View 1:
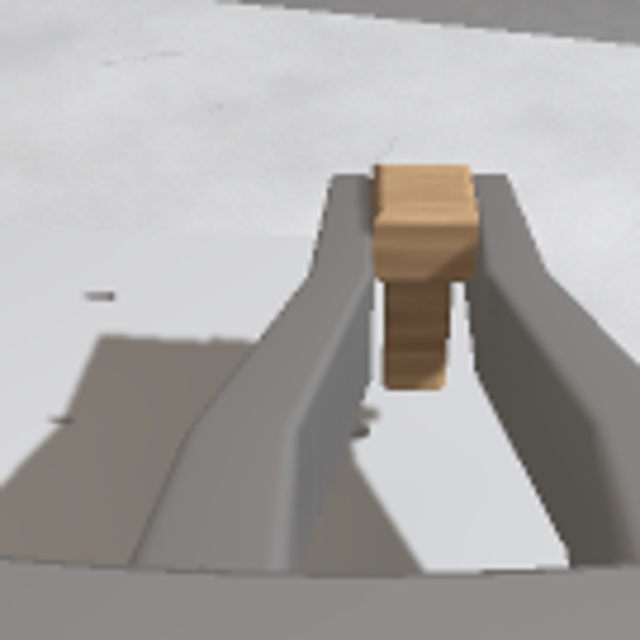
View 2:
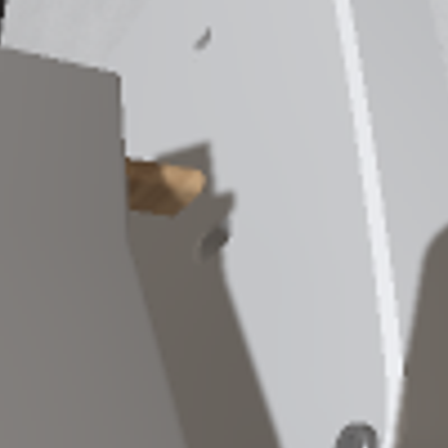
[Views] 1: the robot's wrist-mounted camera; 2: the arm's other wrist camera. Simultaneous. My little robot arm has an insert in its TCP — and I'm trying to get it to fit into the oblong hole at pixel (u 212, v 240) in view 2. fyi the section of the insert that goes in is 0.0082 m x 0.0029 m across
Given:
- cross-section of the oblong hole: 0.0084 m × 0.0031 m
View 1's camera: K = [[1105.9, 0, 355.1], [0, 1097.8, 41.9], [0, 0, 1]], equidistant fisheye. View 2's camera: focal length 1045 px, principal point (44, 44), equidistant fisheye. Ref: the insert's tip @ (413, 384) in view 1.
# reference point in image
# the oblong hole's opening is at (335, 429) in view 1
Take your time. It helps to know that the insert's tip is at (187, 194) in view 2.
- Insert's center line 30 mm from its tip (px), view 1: (423, 194)
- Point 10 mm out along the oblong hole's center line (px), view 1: (335, 374)
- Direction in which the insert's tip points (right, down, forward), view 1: [-0.01, 0.90, 0.44]
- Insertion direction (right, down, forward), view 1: [0.00, 0.91, 0.41]
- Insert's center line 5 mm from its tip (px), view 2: (146, 187)
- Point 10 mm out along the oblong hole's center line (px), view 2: (136, 226)
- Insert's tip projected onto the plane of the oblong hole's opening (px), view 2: (254, 206)
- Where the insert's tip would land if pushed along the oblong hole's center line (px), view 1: (411, 430)
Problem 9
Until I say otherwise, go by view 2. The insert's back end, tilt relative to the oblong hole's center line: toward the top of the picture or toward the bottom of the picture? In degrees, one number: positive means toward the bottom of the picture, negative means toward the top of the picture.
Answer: 1.6
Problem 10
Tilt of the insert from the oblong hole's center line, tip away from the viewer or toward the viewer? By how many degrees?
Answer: Away, 1.5°
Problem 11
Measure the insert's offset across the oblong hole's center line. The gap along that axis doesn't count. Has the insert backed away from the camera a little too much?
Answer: No
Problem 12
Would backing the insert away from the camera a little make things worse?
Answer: No
